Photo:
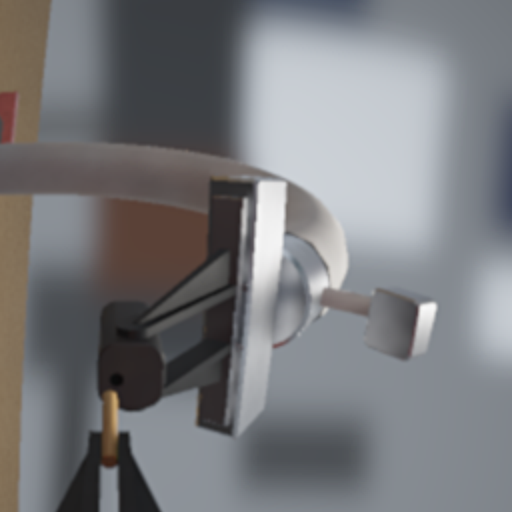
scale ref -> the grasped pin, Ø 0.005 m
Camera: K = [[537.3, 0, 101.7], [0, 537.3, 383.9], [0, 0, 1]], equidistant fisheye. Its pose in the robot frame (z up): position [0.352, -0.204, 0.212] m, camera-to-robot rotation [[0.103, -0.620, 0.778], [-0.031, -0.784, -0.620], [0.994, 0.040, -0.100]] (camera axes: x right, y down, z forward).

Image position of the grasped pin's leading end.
(109,396)
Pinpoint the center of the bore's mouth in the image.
(116,380)
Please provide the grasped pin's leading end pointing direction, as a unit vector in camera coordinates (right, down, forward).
[0.01, -0.40, 0.92]
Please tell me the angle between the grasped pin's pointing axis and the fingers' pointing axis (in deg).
0
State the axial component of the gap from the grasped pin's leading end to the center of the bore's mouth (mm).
12
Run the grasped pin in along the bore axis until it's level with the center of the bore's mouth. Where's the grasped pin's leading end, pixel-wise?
(109,383)
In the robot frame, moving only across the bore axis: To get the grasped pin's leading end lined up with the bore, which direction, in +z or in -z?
+z
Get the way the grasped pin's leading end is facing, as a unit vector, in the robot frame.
[0.96, -0.25, -0.09]
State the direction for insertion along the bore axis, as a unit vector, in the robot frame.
[0.96, -0.25, -0.09]
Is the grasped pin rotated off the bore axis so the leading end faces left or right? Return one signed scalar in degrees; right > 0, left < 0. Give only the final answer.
0
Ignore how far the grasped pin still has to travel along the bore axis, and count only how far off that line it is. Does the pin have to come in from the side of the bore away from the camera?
Yes
